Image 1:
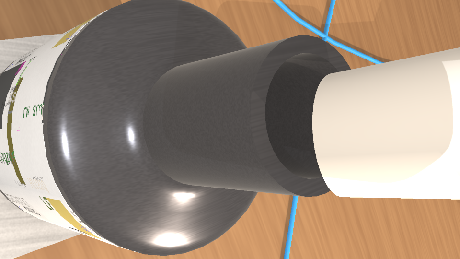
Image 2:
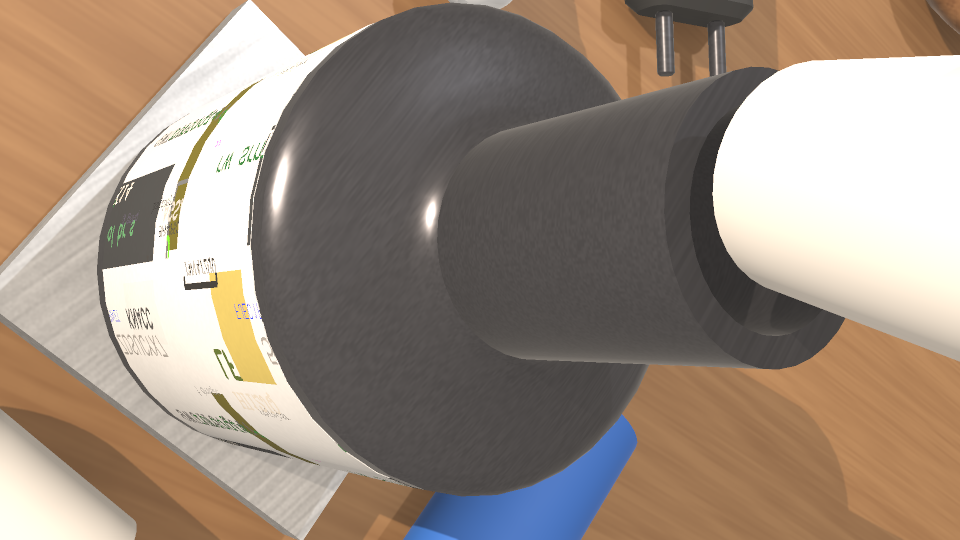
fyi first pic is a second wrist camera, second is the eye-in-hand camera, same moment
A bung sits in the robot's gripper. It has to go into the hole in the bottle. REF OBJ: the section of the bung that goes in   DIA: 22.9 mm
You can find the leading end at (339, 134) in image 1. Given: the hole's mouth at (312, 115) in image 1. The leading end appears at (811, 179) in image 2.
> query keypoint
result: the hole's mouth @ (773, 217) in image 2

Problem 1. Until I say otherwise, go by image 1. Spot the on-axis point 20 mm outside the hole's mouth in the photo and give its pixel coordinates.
(407, 108)
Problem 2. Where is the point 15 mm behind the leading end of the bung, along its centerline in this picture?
(428, 126)
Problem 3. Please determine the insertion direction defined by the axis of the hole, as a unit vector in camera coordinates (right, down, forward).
[-0.61, 0.03, 0.79]
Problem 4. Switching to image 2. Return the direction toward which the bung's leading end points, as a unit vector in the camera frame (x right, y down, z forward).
[-0.38, -0.19, 0.90]
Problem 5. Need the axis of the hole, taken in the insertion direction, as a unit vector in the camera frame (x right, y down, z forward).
[-0.57, 0.04, 0.82]
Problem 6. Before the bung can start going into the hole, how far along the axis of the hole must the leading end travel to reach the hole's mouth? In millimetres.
6 mm
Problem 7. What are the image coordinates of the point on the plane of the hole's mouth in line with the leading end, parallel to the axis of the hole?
(756, 187)
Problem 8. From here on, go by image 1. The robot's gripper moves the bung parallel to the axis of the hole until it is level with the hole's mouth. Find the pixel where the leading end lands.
(312, 135)
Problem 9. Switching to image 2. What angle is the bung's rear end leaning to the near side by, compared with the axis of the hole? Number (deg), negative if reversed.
14
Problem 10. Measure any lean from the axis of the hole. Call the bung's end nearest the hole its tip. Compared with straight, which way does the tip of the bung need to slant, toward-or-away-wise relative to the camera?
Toward the camera
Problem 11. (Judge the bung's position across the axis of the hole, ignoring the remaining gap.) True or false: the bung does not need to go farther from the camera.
False
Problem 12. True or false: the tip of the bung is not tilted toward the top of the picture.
False
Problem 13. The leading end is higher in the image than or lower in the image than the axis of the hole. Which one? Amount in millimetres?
higher, 3 mm
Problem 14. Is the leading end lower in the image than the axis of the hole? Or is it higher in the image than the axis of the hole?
higher
